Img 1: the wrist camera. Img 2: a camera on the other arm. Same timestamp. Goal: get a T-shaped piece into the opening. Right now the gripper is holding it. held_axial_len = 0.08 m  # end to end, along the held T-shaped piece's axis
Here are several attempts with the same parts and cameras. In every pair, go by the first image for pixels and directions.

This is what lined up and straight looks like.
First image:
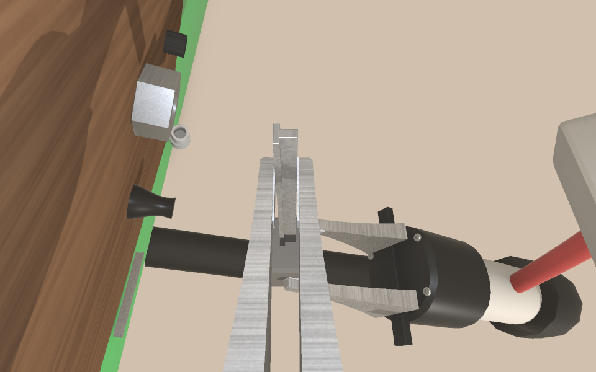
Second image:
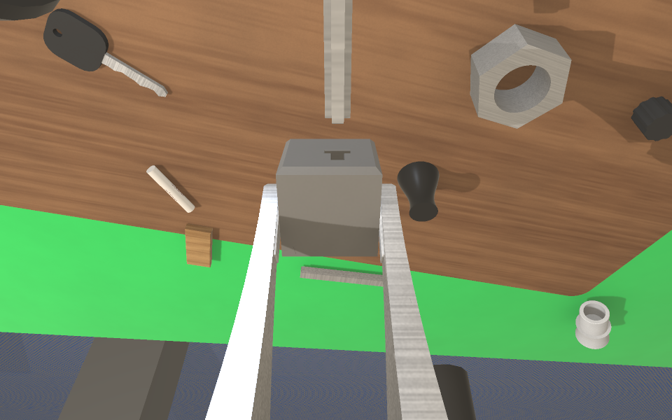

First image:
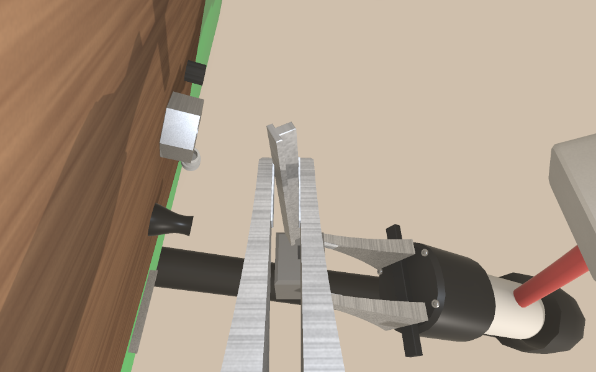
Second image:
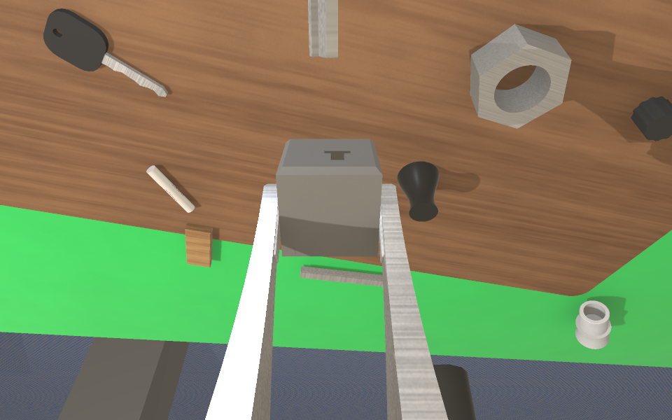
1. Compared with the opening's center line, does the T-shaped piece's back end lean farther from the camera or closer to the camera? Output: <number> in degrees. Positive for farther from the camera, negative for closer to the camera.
0
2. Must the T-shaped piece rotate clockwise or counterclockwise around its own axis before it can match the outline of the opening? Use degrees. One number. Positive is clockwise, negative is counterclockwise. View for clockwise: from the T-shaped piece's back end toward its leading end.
+26
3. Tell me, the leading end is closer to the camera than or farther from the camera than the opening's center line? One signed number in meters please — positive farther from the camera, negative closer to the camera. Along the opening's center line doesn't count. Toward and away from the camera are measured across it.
-0.004
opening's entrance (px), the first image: x=305, y=252
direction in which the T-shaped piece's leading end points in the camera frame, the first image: [0.04, 0.54, 0.84]

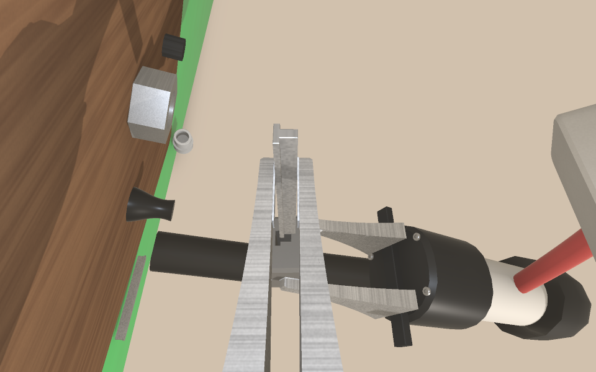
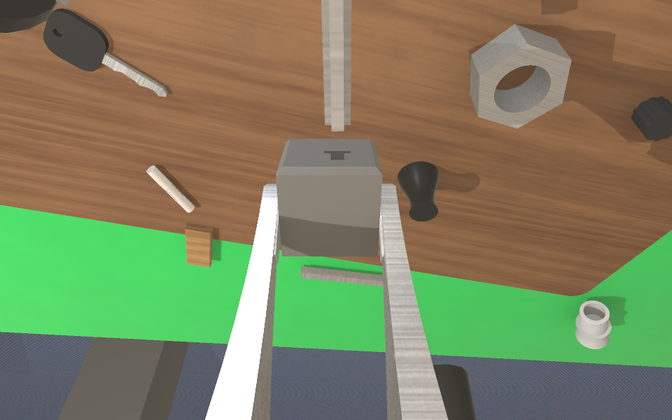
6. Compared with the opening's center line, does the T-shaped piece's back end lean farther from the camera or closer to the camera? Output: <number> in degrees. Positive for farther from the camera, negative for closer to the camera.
-1
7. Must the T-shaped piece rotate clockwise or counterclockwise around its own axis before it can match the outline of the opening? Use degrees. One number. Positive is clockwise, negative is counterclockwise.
0
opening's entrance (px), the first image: x=283, y=237
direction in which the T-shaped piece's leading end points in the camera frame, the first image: [-0.02, 0.49, 0.87]
